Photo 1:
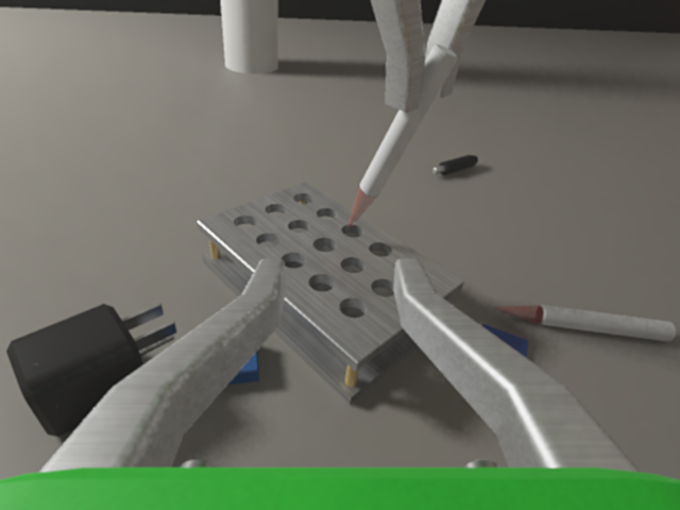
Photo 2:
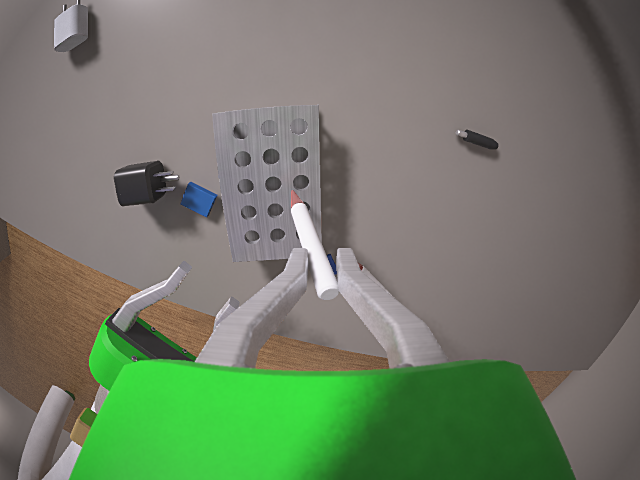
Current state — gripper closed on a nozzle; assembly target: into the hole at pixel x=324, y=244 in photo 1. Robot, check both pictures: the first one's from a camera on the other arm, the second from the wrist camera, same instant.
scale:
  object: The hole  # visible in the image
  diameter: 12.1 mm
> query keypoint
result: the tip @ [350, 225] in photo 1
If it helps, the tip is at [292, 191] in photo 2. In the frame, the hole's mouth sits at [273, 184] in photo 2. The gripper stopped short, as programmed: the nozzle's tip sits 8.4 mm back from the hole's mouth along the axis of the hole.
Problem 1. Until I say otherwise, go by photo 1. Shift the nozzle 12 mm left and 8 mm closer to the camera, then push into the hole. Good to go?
Not yet. Swing the nozzle's back end 17° left and 4° farther from the camera, pivoting on its tip. Then make that move, and guide it straight in.

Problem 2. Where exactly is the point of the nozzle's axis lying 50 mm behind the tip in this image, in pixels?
[395, 143]

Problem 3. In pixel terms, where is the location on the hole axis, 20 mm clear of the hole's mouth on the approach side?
[327, 211]

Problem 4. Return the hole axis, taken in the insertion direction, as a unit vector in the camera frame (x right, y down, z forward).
[-0.09, 0.78, 0.62]

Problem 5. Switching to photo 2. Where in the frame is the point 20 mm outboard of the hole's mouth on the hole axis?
[271, 192]

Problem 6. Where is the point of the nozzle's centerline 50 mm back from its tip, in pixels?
[308, 236]

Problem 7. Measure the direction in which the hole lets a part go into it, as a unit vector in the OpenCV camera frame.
[-0.11, -0.45, 0.89]

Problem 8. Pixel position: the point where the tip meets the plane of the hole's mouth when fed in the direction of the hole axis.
[292, 188]

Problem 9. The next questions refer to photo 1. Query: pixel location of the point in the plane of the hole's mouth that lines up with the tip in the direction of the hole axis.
[348, 238]

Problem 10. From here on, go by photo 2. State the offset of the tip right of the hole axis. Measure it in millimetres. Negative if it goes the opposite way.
+14

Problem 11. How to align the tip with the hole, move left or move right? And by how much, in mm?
Left, 14 mm
